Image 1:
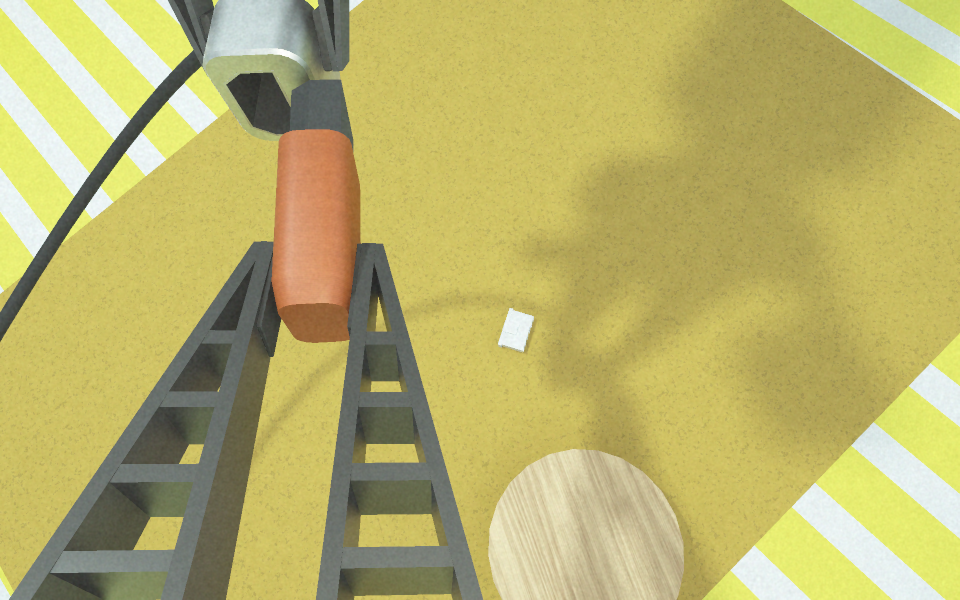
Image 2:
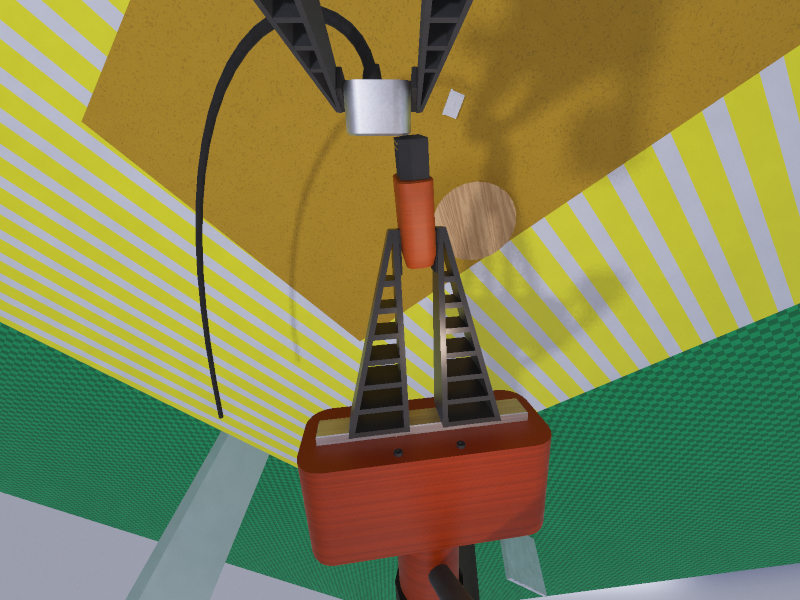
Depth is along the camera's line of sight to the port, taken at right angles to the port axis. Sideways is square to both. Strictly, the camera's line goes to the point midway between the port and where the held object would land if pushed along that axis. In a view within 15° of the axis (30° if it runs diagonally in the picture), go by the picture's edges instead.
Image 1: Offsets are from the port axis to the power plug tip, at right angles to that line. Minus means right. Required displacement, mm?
13.8 mm
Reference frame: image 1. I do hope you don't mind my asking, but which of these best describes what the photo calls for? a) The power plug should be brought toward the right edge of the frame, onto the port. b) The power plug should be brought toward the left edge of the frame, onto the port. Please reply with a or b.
b
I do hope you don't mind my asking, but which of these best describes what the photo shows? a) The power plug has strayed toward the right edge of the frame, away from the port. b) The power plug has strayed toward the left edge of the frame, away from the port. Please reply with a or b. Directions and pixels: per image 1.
a
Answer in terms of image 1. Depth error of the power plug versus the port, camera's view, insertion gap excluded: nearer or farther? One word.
nearer
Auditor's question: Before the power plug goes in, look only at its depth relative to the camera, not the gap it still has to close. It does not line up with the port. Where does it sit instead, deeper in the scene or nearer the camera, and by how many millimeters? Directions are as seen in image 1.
Nearer the camera, 5.2 mm
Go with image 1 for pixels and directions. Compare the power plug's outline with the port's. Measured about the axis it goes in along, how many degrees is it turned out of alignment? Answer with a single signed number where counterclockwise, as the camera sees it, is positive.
-7 degrees
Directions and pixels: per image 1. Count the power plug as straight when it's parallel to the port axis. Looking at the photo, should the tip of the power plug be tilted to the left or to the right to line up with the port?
To the right.
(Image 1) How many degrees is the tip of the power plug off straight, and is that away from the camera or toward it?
2°, away from the camera
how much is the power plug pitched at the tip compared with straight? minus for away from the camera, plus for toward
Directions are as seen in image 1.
-2°
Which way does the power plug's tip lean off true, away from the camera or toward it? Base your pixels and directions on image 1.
Away
